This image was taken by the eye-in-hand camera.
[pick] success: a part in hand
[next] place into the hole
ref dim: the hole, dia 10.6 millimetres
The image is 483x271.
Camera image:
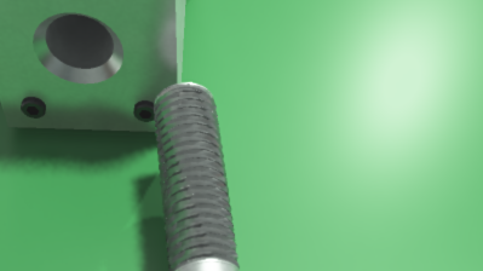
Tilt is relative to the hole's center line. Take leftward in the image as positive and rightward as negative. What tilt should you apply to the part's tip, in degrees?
-8°

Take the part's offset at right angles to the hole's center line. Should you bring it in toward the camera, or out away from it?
In toward the camera

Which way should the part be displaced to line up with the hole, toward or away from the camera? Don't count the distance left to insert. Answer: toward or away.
toward

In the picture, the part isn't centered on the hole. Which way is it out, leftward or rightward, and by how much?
Rightward, 17.1 mm

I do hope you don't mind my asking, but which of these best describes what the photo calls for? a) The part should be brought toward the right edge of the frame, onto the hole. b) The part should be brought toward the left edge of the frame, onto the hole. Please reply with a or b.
b
